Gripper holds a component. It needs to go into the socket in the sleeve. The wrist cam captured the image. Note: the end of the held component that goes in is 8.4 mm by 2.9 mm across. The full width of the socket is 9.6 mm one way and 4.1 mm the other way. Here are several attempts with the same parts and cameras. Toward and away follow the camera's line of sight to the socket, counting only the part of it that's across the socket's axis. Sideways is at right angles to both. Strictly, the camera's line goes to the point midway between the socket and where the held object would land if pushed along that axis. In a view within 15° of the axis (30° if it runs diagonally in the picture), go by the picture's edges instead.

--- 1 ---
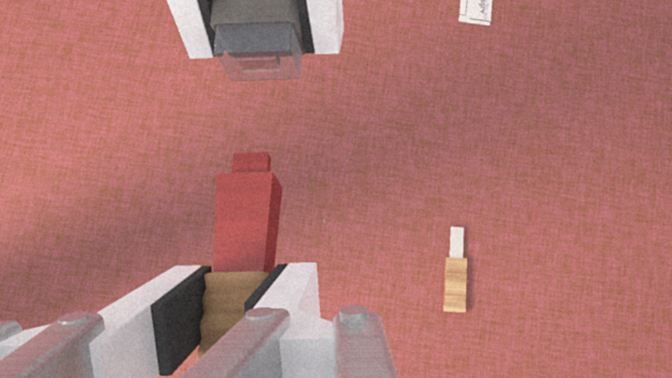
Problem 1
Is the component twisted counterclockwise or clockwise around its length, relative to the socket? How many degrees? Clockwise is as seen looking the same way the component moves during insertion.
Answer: 0 degrees
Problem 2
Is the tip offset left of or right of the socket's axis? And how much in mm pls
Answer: 0.0 mm
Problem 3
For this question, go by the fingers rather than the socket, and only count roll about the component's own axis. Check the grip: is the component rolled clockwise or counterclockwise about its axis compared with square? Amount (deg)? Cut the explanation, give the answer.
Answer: 0 degrees
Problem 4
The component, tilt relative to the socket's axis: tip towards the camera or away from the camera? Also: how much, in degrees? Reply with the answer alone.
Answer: 0 degrees
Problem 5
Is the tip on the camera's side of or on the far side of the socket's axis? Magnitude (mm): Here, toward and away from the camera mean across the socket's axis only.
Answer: 0.0 mm
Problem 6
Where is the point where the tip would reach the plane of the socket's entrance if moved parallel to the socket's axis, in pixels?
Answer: [258, 66]
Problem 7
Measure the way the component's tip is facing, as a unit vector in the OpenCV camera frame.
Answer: [-0.02, -0.95, 0.31]
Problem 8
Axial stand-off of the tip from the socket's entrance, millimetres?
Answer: 24.6 mm

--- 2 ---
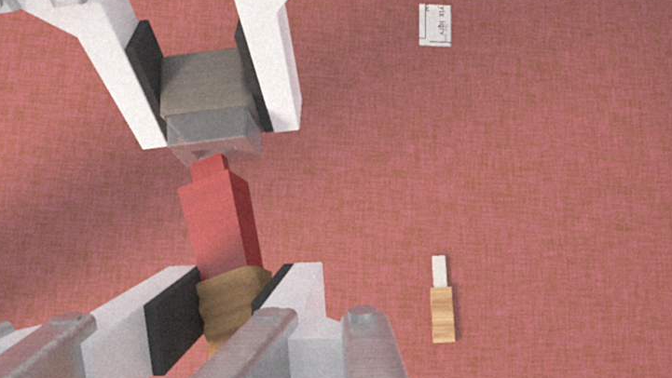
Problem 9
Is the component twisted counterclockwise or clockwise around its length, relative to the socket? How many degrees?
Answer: counterclockwise, 11 degrees
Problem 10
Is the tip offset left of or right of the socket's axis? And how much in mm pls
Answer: left, 1.9 mm
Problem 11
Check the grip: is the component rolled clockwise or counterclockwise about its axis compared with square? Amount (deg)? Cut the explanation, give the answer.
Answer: counterclockwise, 11 degrees
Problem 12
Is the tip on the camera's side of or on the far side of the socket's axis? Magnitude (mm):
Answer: camera's side, 0.1 mm
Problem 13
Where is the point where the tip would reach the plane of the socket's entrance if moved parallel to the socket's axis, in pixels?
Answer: [208, 153]
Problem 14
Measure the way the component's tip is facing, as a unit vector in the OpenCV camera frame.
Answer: [-0.29, -0.91, 0.29]
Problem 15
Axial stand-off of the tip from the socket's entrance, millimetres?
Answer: 1.9 mm

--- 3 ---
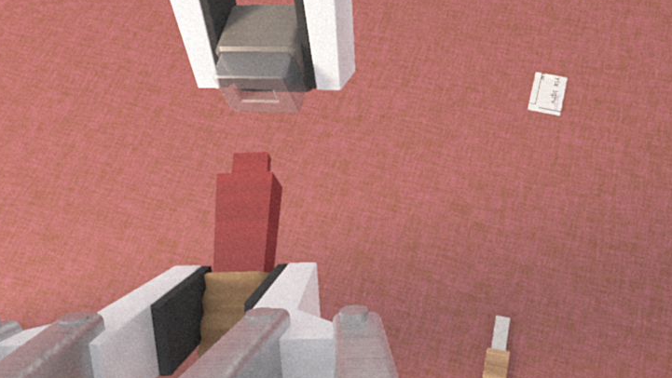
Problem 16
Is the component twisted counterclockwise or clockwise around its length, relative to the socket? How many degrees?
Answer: clockwise, 7 degrees
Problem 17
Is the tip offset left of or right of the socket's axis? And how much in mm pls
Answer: right, 3.4 mm
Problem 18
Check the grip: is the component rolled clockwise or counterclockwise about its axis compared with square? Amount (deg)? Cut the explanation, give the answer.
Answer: 0 degrees
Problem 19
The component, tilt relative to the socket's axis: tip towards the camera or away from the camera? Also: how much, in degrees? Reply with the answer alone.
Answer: towards, 5 degrees
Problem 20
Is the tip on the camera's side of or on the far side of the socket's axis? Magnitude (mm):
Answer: far side, 0.9 mm
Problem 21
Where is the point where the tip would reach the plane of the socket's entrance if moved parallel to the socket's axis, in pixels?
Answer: [269, 102]
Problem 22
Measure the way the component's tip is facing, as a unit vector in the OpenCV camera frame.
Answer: [-0.02, -0.95, 0.31]
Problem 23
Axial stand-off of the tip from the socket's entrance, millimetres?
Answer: 16.2 mm

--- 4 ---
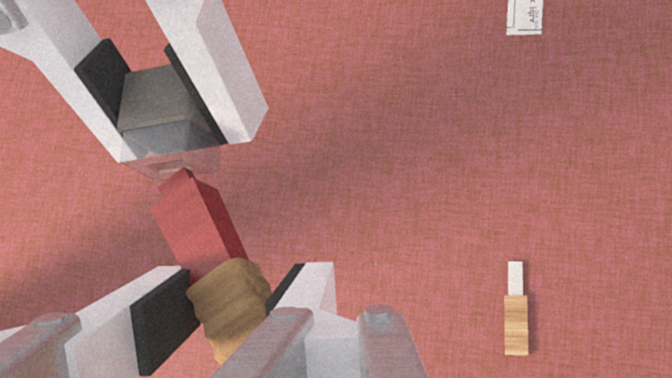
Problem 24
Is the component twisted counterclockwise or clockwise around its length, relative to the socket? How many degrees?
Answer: counterclockwise, 2 degrees
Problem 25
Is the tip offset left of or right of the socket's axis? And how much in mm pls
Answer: right, 1.4 mm
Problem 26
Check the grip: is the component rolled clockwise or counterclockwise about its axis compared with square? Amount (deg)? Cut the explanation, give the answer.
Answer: counterclockwise, 19 degrees
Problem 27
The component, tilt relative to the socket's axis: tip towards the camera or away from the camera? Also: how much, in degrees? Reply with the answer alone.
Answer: away, 19 degrees
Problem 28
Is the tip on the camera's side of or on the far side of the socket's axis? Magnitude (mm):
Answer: far side, 1.2 mm
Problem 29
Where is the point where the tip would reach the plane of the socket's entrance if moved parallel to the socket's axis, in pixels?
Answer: [175, 169]
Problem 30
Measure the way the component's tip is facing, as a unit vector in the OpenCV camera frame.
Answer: [-0.51, -0.78, 0.36]
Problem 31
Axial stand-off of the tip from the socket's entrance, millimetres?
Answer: 2.2 mm

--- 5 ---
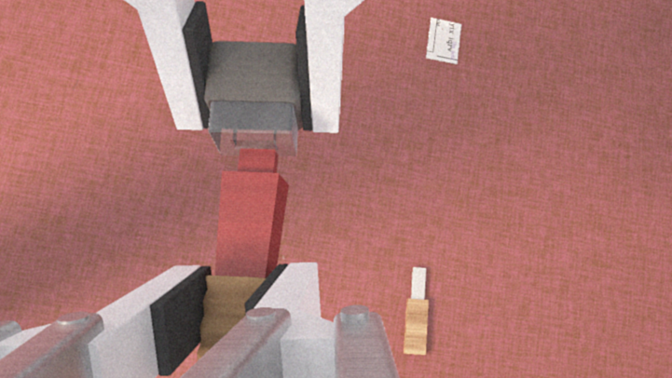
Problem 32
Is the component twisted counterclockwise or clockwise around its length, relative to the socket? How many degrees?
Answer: counterclockwise, 6 degrees
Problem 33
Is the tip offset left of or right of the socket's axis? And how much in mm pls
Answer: right, 1.3 mm
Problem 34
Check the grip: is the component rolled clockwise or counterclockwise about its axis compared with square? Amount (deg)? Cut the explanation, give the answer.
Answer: 0 degrees
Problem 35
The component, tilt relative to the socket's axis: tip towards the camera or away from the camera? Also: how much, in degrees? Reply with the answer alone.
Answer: towards, 7 degrees
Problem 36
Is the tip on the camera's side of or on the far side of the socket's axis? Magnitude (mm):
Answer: camera's side, 2.9 mm
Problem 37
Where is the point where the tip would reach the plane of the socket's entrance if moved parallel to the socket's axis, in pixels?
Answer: [260, 140]
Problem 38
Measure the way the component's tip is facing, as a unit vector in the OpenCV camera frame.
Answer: [0.05, -0.98, 0.21]
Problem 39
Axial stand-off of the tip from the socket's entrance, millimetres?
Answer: 2.8 mm
